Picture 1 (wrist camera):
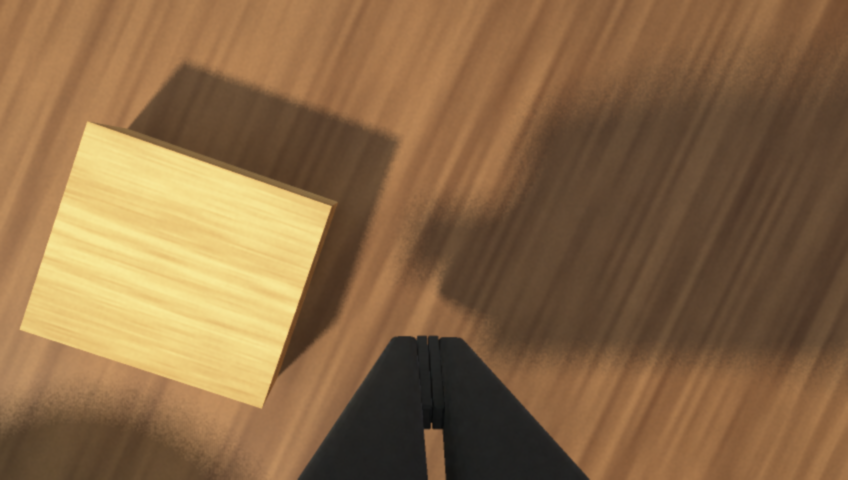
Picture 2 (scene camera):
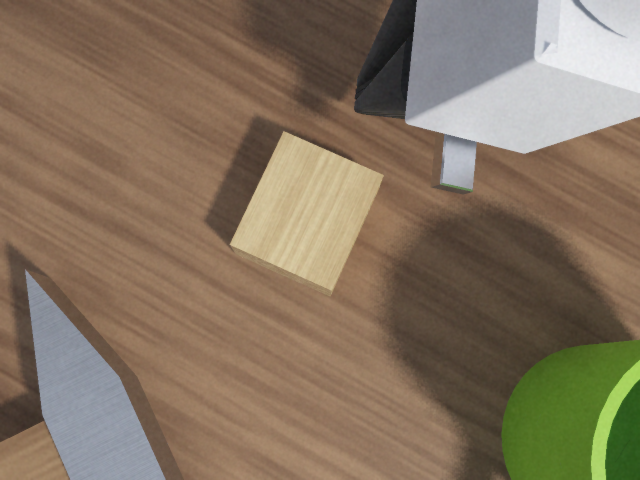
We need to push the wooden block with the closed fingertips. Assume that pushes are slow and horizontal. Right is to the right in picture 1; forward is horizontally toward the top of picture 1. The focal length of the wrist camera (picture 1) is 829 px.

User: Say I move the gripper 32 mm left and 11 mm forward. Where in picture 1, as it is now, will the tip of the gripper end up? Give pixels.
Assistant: (261, 288)

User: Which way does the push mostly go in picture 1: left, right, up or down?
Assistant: left

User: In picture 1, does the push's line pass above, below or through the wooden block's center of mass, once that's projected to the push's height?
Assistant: Through it

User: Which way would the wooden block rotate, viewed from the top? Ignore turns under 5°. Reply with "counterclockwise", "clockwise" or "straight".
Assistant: straight
